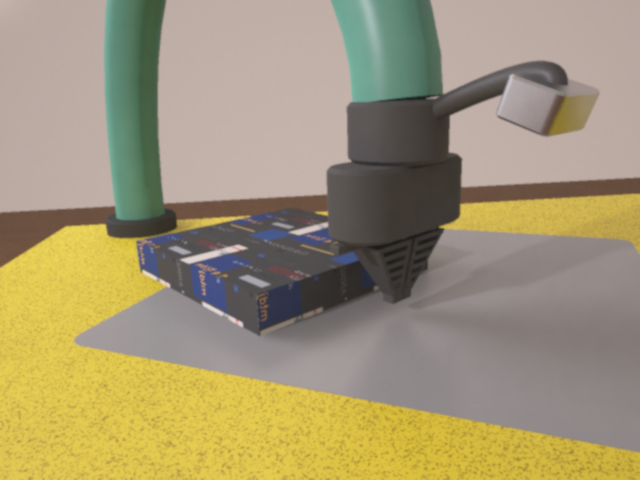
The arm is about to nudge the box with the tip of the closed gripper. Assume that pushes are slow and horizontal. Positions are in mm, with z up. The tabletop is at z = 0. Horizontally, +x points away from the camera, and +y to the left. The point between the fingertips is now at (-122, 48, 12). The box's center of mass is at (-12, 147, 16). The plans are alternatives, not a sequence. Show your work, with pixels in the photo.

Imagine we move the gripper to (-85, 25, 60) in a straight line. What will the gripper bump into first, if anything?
Path of the gripper's tip: (397, 298) to (419, 225)
Height above the table: 12 mm to 60 mm
Nothing is in the way.
Answer: Nothing

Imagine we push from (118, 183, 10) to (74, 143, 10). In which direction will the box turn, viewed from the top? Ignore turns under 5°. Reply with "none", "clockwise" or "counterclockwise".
Center of mass: (279, 254)
Path: (258, 229) to (289, 237)
Looking along the push, its line passes 60 mm left of the center of mass.
Pushing on the left turns it clockwise.
Answer: clockwise
